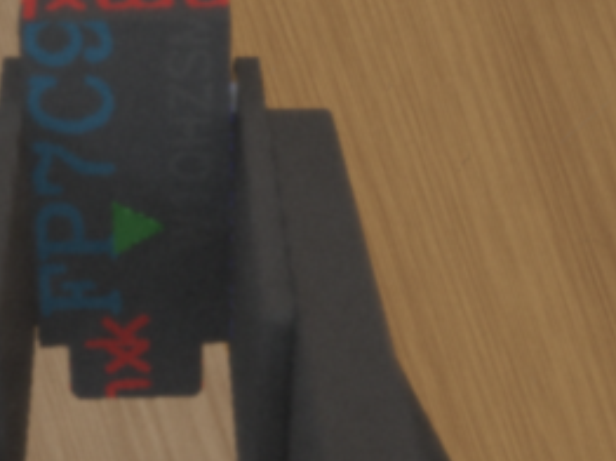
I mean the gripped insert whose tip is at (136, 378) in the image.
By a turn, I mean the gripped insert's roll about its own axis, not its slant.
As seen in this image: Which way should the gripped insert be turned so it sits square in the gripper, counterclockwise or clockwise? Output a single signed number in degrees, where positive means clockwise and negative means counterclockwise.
0
